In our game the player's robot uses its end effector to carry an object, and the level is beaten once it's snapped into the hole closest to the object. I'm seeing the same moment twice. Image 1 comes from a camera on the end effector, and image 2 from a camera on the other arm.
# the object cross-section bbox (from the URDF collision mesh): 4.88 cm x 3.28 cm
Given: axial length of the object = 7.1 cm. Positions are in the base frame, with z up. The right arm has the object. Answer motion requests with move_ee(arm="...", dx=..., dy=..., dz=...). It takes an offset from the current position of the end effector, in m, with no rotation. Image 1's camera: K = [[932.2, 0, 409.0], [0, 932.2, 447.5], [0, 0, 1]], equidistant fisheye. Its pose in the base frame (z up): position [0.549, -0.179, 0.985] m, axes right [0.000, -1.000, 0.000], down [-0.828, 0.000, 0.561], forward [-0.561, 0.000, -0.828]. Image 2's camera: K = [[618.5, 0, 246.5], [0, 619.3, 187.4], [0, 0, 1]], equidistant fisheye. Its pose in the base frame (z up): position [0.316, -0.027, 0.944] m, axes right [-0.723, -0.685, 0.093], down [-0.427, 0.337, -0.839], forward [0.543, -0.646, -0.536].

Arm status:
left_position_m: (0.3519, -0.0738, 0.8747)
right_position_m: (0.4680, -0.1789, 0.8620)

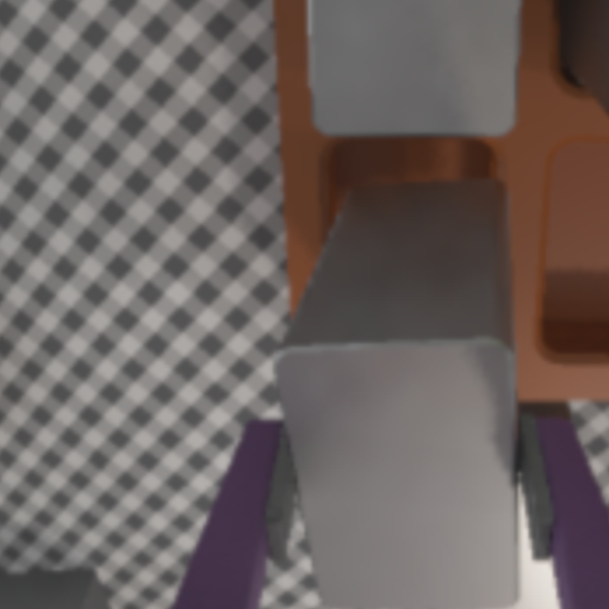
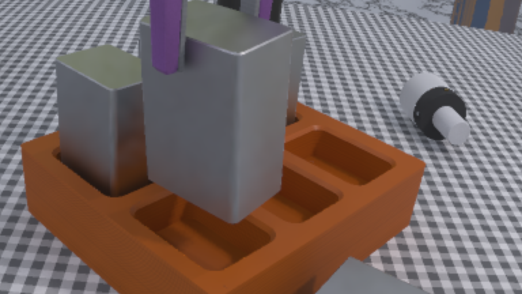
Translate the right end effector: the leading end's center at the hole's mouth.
move_ee(arm="right", dx=0.0009, dy=0.0047, dz=-0.0184)
